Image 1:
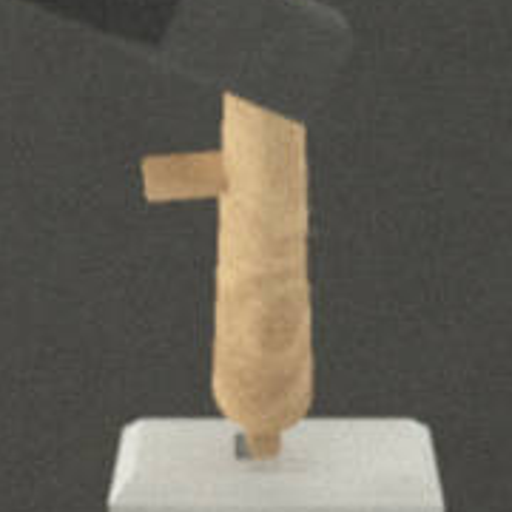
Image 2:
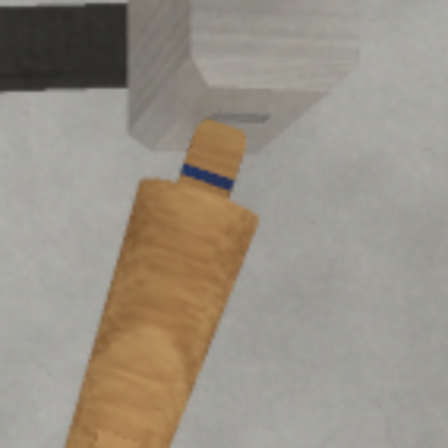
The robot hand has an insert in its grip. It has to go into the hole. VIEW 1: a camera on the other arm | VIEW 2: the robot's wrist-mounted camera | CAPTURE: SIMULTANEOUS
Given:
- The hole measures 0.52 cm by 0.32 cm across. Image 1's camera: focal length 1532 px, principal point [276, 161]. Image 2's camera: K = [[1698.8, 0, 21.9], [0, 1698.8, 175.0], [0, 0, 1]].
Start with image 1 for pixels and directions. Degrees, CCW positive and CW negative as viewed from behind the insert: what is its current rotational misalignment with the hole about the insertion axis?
8.3°

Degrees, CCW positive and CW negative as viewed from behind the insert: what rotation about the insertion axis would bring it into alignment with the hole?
-8.3°

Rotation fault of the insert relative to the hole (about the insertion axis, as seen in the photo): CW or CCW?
CCW

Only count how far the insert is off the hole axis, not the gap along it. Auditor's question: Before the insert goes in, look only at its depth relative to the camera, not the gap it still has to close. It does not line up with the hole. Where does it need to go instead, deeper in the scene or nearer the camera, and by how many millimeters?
Deeper in the scene, 1 mm

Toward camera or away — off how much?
1 mm toward the camera.

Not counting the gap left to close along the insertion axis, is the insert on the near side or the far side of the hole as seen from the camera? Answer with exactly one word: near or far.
near

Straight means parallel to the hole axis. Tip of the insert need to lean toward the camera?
Yes

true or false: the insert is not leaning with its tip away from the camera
false

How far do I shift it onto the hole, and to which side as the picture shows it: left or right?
1 mm to the left

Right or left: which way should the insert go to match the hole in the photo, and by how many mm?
Left, 1 mm
